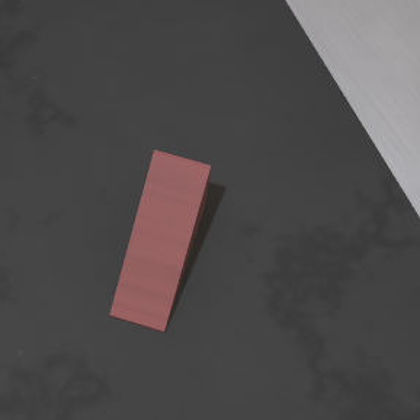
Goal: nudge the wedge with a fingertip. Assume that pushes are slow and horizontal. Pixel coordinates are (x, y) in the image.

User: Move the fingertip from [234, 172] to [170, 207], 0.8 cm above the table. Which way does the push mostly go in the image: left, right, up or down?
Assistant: left

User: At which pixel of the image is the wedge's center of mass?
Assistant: [165, 228]

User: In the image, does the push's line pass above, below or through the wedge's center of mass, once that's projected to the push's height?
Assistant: Above it

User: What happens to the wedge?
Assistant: It slides, and turns counterclockwise by about 10° (seen from above).
